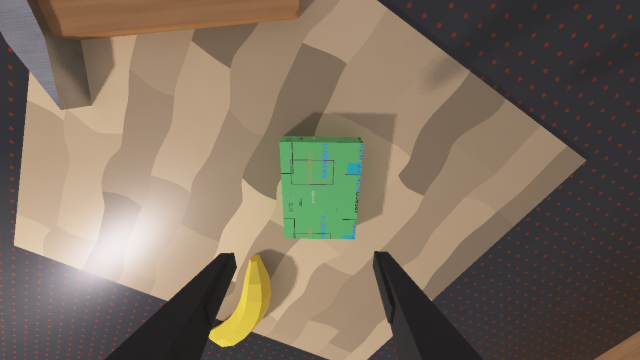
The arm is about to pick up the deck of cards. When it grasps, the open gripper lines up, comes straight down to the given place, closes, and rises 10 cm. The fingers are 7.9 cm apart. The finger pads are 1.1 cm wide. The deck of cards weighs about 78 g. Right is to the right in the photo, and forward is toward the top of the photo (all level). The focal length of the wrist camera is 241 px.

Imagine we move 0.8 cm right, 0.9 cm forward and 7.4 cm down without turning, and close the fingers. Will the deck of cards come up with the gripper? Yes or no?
Yes

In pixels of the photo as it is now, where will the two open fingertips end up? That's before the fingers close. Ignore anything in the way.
[272, 189] and [366, 188]

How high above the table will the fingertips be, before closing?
1.1 cm
